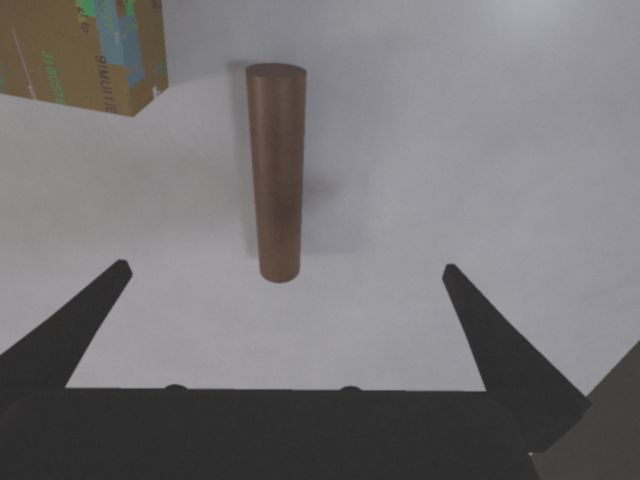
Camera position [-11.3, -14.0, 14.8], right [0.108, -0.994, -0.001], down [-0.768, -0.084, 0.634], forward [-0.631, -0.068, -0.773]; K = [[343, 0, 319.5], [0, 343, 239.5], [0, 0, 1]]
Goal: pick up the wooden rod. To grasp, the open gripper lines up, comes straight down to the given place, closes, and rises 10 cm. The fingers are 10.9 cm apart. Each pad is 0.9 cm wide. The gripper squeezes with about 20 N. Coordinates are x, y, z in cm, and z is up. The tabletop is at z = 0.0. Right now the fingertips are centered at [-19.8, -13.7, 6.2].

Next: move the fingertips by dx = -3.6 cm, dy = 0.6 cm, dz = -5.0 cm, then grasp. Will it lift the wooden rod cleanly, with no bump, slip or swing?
Yes.
